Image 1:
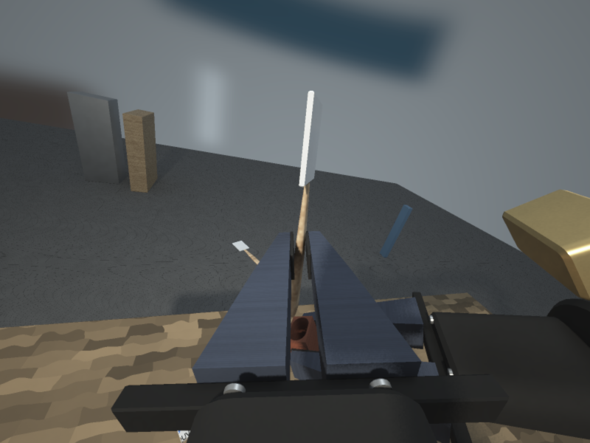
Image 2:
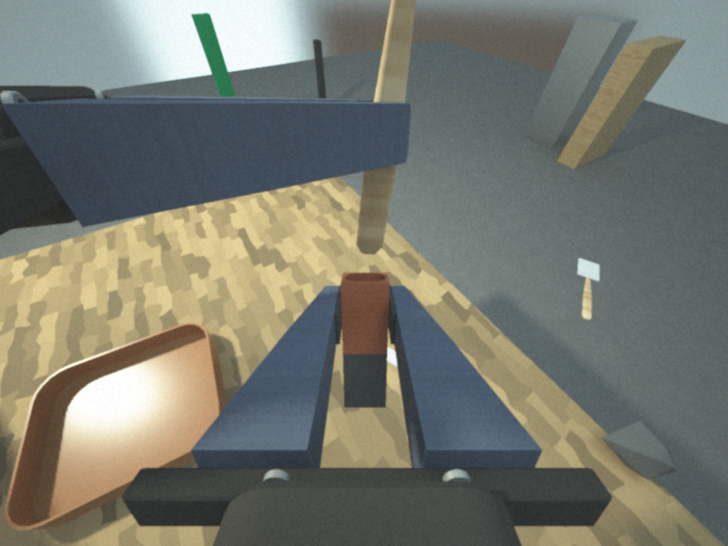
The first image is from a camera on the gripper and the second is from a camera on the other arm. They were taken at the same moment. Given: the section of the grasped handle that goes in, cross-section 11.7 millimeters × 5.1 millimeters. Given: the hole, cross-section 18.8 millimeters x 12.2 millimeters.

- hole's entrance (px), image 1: [298, 328]
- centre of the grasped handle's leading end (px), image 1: [292, 313]
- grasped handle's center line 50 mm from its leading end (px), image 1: [300, 246]
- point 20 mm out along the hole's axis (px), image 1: [289, 305]
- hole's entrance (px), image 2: [365, 277]
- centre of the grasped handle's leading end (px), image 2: [368, 252]
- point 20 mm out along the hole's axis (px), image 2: [365, 233]
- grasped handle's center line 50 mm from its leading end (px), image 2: [385, 130]
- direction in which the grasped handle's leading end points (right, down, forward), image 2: [-0.10, 0.75, 0.65]
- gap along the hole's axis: 0.012 m
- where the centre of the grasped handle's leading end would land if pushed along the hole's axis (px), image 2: [368, 276]
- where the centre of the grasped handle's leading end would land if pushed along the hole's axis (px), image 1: [298, 326]

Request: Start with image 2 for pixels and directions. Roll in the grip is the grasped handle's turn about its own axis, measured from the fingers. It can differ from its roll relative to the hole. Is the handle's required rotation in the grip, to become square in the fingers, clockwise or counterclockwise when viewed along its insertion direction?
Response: Counterclockwise

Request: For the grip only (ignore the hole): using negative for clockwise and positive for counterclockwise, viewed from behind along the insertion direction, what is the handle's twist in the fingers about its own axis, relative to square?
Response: -14°

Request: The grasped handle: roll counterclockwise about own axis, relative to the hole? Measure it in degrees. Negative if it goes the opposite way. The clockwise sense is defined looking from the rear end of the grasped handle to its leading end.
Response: +3

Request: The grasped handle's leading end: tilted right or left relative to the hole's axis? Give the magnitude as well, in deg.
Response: left, 6°

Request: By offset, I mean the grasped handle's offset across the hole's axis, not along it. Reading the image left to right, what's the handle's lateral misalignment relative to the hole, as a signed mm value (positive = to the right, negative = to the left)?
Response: +1 mm

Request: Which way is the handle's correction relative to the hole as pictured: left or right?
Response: Left

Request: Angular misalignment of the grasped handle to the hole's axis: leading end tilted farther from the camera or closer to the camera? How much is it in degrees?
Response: farther, 23°

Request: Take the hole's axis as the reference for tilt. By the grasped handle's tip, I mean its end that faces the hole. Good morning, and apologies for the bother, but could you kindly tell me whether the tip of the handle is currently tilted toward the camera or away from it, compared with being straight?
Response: Away

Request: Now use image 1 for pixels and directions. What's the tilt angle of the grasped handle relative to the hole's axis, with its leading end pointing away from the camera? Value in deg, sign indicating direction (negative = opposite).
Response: +8

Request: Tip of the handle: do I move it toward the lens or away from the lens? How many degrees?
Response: Toward the lens, 8°
